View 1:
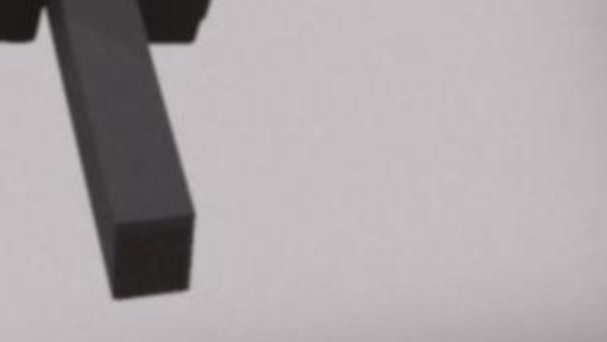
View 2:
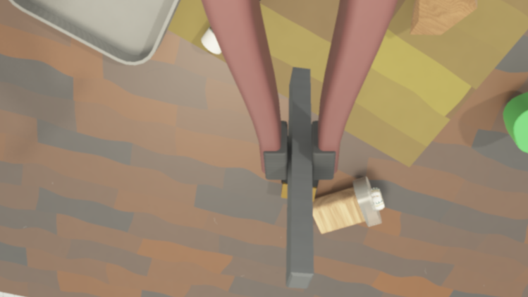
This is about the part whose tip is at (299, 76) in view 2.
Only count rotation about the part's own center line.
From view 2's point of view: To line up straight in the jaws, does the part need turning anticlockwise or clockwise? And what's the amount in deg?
Anticlockwise, 10 degrees

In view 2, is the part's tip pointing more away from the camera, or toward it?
Away

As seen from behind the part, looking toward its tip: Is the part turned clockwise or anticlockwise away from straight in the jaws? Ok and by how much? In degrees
Clockwise, 10 degrees
